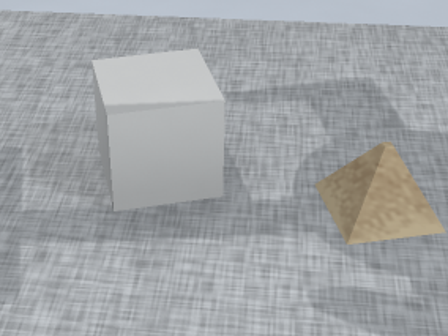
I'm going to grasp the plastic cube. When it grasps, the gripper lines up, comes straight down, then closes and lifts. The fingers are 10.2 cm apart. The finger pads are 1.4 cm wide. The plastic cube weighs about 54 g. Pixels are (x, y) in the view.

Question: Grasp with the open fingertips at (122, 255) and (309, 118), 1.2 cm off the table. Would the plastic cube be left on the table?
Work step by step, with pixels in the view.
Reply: Way in: clear.
The fingers overlap it by 2.7 cm from their tips.
They only catch its edge, so the first finger pushes it aside.
Answer: Yes.
